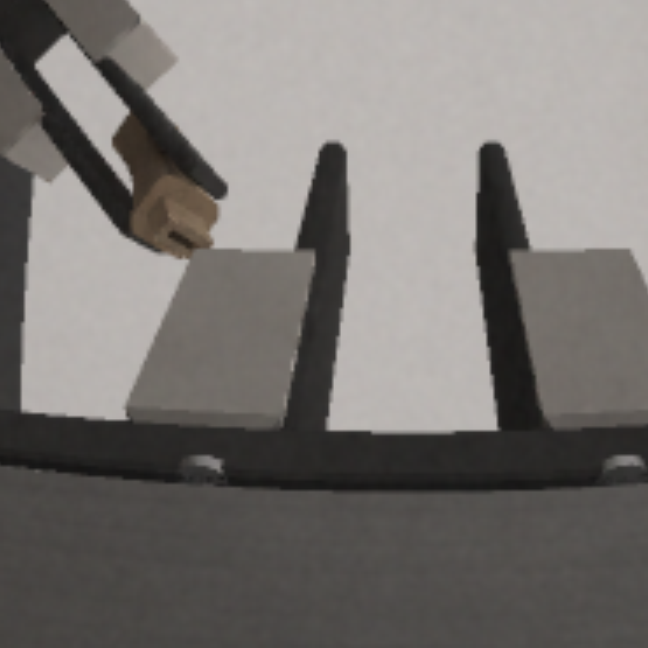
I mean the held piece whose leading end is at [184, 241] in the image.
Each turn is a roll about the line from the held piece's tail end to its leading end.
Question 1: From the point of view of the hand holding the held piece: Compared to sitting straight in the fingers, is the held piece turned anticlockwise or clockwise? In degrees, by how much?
12 degrees clockwise
